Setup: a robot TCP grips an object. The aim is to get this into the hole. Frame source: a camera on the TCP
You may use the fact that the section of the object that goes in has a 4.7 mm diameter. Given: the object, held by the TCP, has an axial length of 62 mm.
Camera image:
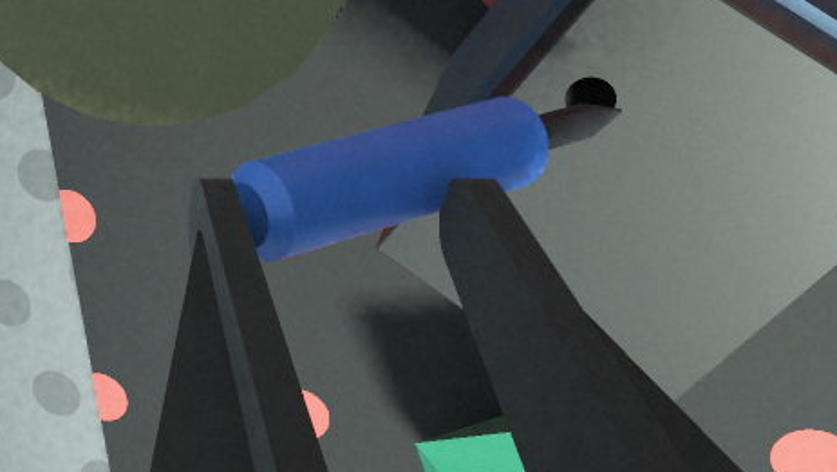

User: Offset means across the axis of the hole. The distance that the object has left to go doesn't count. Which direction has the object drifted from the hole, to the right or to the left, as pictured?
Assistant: It has drifted to the right.

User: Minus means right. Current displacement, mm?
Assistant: -3.7 mm

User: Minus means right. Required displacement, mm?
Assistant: 3.7 mm

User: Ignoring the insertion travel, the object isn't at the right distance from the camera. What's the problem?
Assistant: It's too close to the camera.

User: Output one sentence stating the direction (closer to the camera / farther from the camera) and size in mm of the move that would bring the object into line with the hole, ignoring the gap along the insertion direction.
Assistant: Move it 3.0 mm farther from the camera.

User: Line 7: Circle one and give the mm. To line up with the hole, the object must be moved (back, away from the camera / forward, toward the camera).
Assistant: Back, away from the camera, 3.0 mm

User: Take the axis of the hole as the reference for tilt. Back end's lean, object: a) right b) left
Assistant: b

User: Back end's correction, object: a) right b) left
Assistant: a

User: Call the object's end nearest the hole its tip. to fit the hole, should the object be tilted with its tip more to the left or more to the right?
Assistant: left
